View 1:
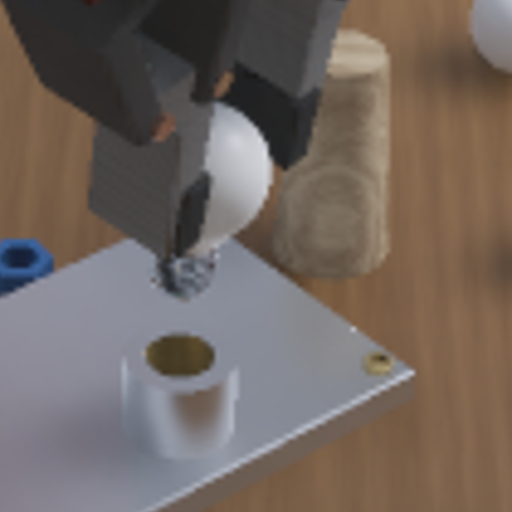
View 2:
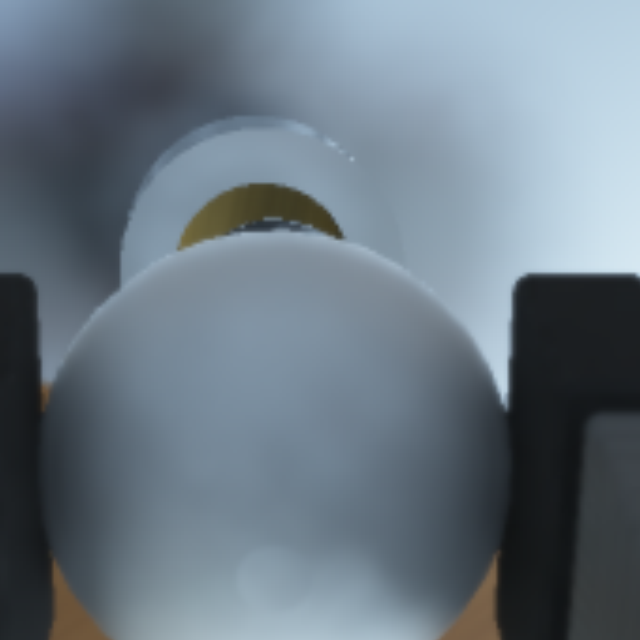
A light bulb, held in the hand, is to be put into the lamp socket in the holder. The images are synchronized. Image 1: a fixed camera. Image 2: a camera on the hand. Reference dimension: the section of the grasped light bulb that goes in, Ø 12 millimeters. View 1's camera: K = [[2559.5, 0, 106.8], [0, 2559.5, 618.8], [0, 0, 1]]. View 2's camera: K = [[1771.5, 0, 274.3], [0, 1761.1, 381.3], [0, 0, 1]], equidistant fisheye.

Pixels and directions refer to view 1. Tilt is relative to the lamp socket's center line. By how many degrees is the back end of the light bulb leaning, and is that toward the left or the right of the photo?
6°, toward the right.
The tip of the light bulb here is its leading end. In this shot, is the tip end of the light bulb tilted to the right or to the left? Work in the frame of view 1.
It's tilted to the left.
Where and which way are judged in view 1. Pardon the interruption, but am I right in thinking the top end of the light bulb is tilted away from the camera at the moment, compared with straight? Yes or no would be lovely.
No
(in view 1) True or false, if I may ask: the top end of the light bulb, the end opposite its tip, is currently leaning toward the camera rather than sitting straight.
True
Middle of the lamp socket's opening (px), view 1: (180, 355)
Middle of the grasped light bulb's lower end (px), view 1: (180, 278)
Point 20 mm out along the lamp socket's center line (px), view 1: (183, 271)
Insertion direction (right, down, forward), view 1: [-0.01, 0.71, 0.70]
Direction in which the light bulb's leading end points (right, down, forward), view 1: [-0.11, 0.60, 0.79]
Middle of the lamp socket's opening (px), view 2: (262, 270)
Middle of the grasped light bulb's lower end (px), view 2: (274, 299)
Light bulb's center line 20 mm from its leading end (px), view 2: (274, 416)
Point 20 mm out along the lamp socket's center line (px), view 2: (275, 314)
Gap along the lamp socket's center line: 18 mm
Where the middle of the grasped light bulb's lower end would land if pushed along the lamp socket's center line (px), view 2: (263, 261)
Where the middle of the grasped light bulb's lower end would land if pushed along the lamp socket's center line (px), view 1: (177, 354)
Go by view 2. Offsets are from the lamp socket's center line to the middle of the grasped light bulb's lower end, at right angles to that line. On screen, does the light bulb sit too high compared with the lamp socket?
Yes
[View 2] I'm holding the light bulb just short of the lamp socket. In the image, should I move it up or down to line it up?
down
